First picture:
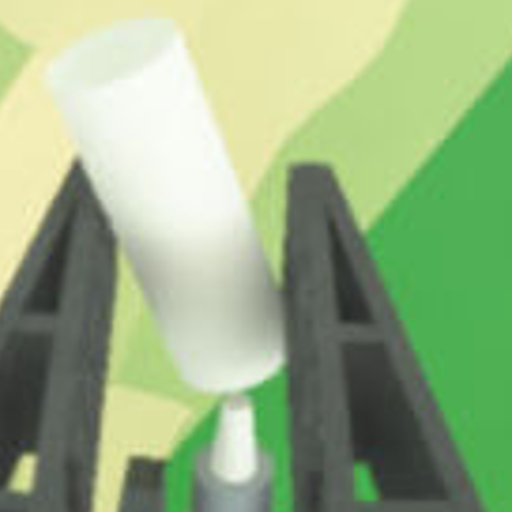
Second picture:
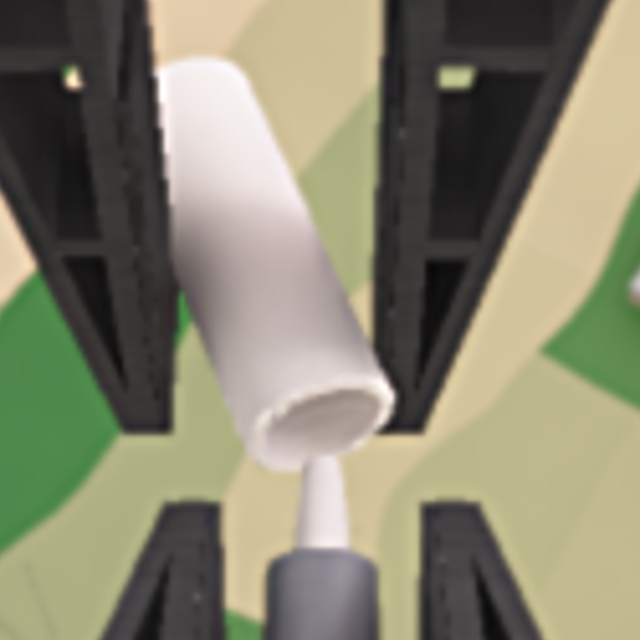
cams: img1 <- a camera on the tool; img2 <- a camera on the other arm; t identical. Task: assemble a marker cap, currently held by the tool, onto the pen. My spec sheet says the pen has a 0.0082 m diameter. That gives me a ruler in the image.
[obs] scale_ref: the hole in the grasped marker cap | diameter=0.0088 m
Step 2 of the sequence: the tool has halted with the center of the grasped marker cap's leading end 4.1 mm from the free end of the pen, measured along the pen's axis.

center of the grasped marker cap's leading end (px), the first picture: (238, 352)
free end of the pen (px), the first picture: (236, 401)
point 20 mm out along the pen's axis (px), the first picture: (245, 216)
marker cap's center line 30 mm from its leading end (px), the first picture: (116, 65)
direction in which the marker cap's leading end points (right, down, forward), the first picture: [0.31, 0.85, 0.43]
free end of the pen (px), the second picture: (321, 465)
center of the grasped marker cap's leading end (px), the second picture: (321, 427)
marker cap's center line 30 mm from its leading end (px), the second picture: (186, 118)
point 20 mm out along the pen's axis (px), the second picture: (322, 226)
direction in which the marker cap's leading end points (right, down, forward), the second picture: [0.36, 0.78, -0.51]
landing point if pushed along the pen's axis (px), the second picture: (321, 479)
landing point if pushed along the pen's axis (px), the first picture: (236, 387)
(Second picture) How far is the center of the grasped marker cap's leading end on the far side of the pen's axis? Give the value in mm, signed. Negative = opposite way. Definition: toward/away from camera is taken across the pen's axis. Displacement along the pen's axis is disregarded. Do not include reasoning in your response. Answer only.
2
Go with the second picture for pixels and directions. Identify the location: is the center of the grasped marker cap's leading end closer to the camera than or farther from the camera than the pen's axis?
farther
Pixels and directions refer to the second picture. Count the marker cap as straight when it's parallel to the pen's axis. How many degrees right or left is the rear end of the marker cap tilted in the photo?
21° left.
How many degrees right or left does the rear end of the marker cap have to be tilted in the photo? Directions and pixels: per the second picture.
21° right.
